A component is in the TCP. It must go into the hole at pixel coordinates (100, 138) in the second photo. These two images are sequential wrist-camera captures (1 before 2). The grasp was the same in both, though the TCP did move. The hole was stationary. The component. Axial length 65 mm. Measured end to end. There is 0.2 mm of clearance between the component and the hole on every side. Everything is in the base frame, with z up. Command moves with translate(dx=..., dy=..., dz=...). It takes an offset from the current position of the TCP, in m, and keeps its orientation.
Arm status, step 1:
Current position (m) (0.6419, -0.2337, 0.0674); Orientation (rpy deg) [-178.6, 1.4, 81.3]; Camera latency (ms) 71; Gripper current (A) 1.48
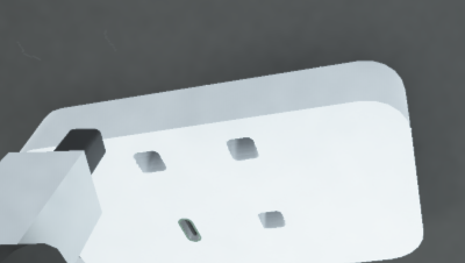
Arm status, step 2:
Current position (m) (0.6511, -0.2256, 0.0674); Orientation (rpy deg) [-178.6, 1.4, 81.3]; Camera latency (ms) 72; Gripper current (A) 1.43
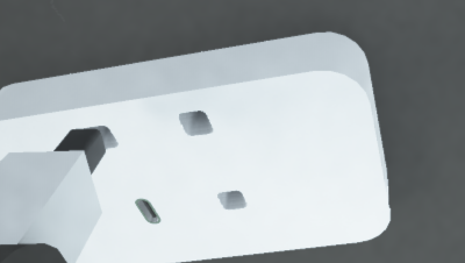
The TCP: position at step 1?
(0.6419, -0.2337, 0.0674)

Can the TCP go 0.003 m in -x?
translate(dx=-0.0030, dy=0.0000, dz=0.0000)
